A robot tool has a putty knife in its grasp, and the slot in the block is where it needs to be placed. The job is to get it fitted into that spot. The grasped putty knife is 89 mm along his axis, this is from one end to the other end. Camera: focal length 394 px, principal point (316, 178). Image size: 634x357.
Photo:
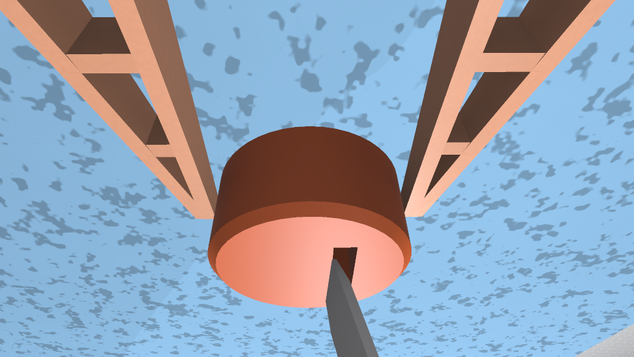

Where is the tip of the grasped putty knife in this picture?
(330, 280)

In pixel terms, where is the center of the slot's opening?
(342, 269)

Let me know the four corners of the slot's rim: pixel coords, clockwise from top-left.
(333, 247), (357, 247), (350, 288), (330, 288)

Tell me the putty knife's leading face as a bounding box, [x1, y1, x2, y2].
[325, 259, 336, 301]

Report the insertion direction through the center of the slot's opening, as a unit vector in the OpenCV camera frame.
[-0.02, -0.76, 0.65]

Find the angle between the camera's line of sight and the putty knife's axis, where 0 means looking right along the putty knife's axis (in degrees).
48.6

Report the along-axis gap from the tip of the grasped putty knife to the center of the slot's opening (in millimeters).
2.3

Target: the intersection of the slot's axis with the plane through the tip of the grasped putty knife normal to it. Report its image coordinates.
(343, 278)

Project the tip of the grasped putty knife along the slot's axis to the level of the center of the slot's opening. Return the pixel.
(330, 271)

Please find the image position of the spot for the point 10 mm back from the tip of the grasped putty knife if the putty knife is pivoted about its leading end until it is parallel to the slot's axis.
(332, 324)

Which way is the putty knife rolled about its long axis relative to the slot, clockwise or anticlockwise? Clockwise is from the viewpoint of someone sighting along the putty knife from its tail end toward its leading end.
clockwise

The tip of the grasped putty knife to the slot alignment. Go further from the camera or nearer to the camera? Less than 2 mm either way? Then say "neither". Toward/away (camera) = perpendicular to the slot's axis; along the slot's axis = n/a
neither

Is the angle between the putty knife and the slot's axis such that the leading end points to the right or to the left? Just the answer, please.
left

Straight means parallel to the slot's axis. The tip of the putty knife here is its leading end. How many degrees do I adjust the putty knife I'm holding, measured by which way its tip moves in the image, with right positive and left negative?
12.5°

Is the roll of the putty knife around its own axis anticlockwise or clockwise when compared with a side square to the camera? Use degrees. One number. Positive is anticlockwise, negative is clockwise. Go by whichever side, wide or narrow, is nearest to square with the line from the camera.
-19.5

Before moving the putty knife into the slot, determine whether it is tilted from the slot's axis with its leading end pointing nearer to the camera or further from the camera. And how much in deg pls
16.3° further

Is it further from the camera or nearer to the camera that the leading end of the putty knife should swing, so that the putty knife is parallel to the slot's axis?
nearer
